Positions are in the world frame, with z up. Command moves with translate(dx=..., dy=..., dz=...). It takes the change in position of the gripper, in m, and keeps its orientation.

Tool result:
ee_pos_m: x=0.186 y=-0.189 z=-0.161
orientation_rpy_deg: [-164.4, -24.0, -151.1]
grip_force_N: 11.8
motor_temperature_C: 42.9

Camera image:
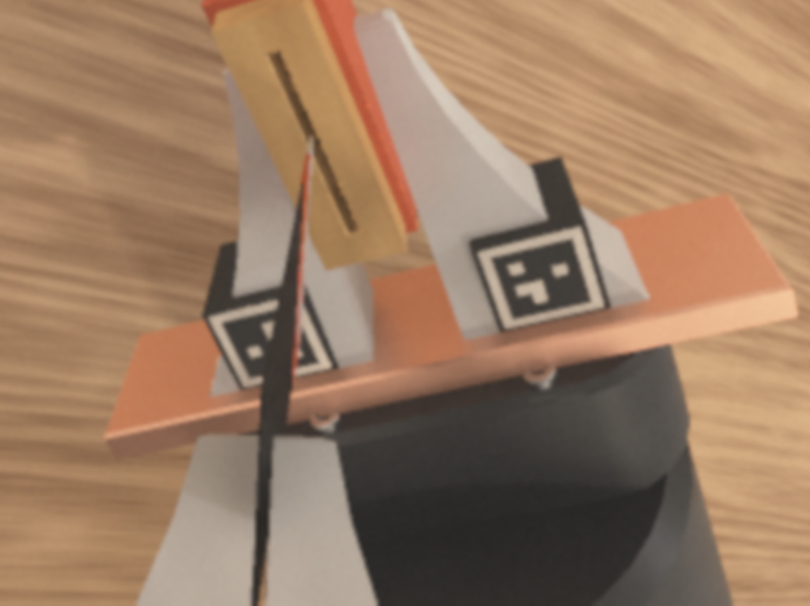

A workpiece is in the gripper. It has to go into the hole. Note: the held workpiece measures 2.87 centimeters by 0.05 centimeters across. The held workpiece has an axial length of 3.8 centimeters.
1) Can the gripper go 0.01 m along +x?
translate(dx=0.010, dy=0.000, dz=0.000)
